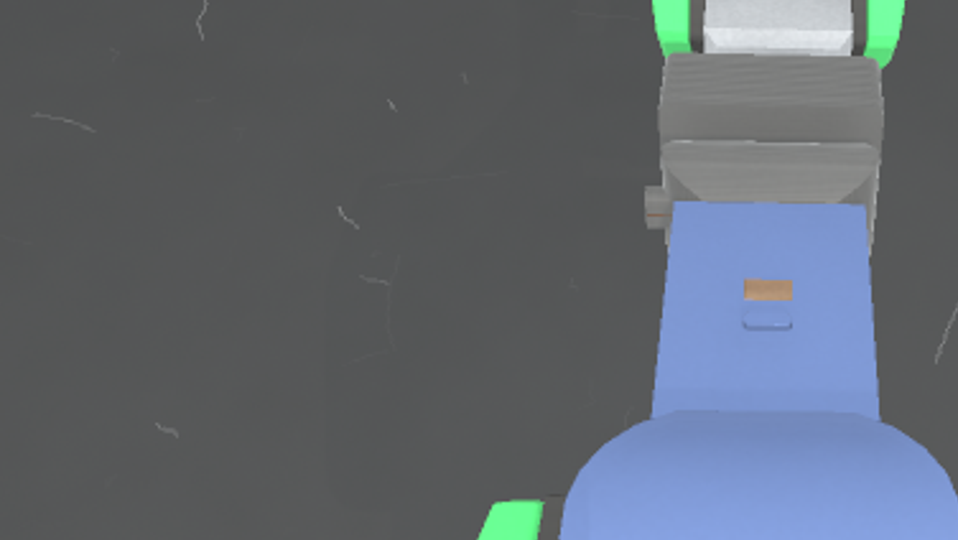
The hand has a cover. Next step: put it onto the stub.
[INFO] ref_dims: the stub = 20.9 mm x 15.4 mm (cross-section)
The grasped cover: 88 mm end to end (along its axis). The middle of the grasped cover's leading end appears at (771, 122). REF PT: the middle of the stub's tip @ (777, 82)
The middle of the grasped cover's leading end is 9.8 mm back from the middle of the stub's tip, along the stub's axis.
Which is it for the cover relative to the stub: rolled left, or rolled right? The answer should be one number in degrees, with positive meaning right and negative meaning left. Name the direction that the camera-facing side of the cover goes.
0

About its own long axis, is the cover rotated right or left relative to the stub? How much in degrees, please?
0°

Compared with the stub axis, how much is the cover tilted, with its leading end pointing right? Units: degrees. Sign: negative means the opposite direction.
0

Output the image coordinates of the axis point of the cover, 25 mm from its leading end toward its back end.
(769, 248)

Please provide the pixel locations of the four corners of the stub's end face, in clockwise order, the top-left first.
(716, 46), (839, 49), (835, 115), (718, 113)

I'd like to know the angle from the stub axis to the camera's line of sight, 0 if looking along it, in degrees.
36

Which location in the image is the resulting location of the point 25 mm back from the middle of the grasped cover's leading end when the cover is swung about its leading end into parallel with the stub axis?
(769, 247)

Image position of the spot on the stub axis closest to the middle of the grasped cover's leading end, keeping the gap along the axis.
(777, 124)

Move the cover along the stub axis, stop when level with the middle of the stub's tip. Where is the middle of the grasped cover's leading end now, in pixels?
(772, 80)
